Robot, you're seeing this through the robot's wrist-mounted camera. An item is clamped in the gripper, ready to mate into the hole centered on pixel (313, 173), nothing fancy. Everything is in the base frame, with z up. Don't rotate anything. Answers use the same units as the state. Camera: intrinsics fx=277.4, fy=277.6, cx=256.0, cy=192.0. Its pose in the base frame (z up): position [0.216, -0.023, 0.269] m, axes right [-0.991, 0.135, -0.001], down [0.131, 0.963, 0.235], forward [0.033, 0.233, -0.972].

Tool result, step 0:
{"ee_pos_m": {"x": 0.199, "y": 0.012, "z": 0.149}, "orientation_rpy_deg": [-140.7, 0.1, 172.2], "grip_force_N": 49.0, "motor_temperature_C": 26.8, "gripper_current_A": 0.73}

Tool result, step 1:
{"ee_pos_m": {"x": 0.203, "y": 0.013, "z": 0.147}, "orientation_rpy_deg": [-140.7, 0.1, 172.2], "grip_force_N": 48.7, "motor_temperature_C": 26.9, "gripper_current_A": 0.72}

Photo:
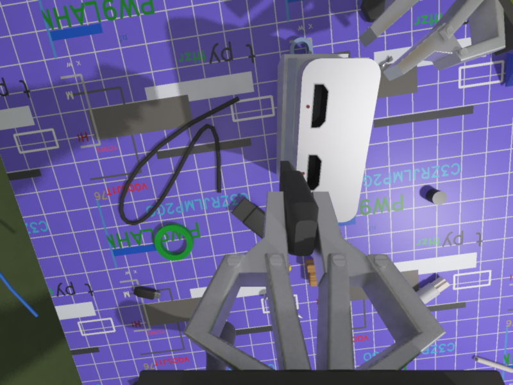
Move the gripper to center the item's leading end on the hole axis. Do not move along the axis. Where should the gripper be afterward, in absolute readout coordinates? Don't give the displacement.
{"x": 0.184, "y": 0.019, "z": 0.146}
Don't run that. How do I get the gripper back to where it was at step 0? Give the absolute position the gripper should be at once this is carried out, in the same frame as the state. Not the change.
{"x": 0.199, "y": 0.012, "z": 0.149}
